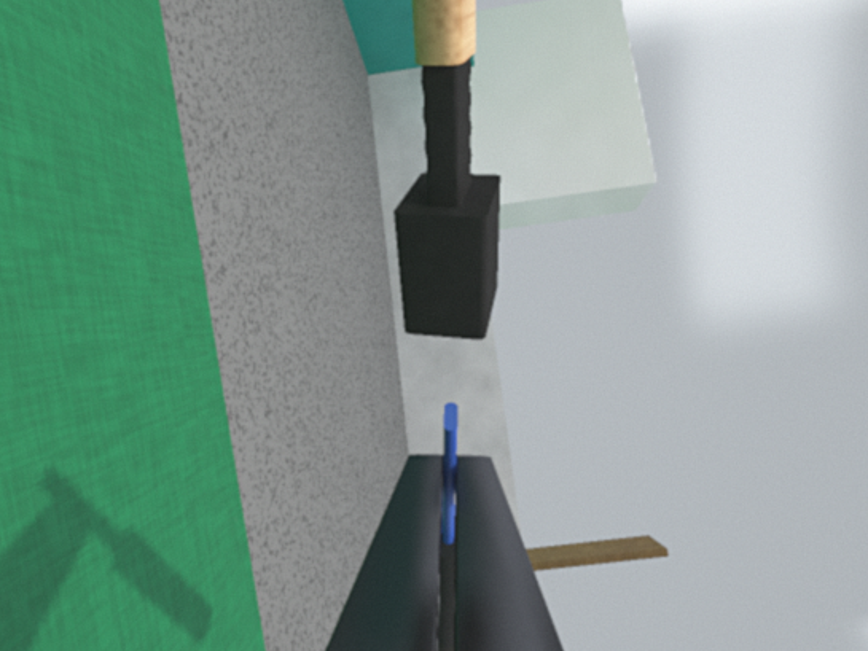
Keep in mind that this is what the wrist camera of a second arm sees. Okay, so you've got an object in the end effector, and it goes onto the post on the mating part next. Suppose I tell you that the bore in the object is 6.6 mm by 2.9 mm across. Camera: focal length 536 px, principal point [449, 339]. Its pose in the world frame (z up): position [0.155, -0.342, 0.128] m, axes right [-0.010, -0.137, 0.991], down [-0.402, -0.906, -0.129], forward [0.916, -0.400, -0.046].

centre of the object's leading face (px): [453, 308]
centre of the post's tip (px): [450, 416]
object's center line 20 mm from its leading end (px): [449, 151]
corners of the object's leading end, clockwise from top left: [427, 281], [498, 285], [485, 342], [403, 335]
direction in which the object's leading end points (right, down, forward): [0.03, 0.82, 0.57]
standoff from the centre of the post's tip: 27.2 mm
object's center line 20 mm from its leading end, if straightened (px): [457, 161]
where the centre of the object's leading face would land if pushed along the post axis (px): [450, 435]

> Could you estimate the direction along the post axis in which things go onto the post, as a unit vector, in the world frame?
[0.34, -0.93, -0.14]

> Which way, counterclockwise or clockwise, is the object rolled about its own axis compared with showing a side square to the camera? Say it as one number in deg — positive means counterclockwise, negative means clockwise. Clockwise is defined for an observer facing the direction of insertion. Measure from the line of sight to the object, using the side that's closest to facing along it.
-11

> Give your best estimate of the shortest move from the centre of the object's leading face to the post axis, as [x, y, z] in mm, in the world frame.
[3.7, 1.3, 0.2]

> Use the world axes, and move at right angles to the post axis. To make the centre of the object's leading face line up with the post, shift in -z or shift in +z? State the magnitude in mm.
0.2 mm +z

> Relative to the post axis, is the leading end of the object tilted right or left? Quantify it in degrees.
2 degrees right

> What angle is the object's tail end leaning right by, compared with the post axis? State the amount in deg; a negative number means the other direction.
-2

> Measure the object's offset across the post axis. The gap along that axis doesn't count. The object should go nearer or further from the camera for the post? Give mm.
Further, 4.0 mm.

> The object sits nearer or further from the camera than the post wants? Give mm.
Nearer, 4.0 mm.

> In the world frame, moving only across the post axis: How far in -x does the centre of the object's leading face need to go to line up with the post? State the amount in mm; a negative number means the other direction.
-3.7

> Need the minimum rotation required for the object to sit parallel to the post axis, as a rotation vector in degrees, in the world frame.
[2, -1, 9]

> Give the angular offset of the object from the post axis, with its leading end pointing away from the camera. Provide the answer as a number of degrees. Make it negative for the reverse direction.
-9

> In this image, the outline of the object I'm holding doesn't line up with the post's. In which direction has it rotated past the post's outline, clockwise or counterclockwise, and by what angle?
Clockwise, 9°.
